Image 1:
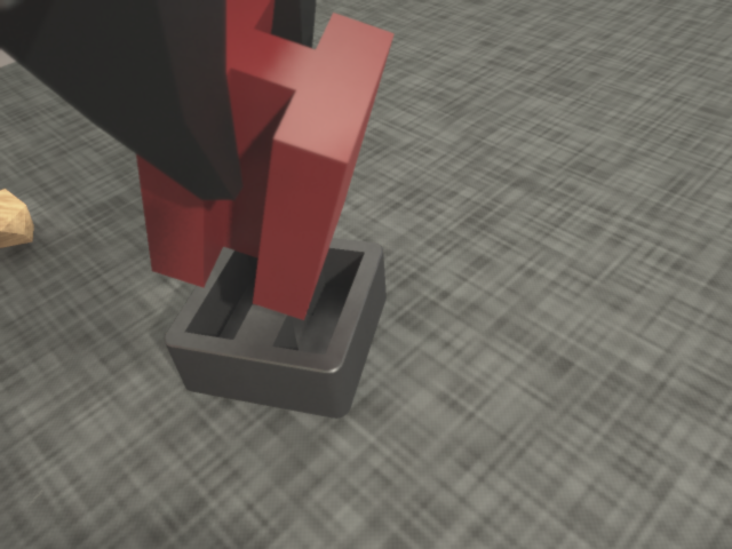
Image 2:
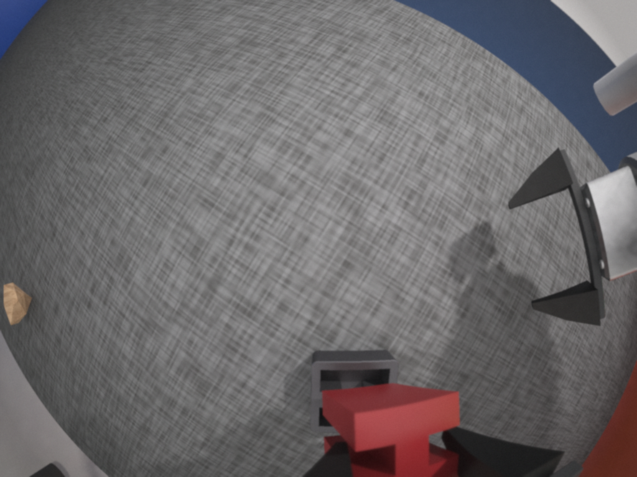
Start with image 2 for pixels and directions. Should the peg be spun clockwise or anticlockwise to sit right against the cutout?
clockwise
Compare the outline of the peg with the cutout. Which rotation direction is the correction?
Clockwise
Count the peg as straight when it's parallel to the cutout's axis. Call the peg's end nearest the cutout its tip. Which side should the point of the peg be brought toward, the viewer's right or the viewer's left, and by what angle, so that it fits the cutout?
The viewer's right, 14°
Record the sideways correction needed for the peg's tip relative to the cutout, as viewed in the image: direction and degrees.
Right, 14°
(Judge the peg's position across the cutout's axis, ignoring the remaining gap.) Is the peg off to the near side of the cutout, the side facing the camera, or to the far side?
far
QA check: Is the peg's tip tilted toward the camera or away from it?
The tip is tilted 17° away from the camera.
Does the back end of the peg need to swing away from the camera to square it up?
Yes
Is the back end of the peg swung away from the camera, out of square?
No
